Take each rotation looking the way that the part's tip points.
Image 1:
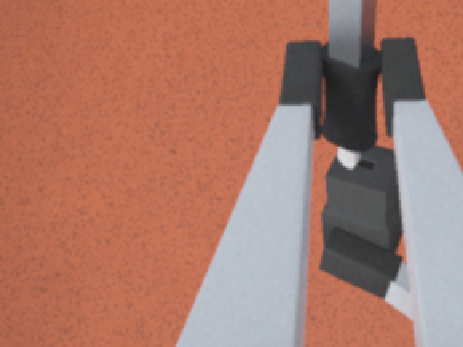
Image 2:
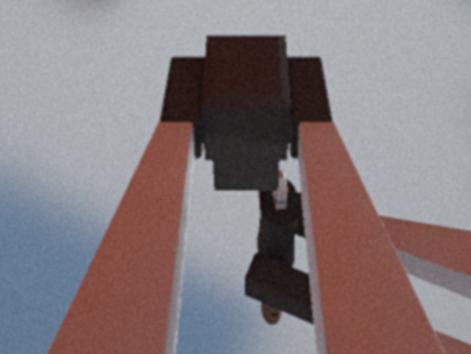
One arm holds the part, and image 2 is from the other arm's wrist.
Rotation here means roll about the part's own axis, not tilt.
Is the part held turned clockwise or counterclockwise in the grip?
clockwise
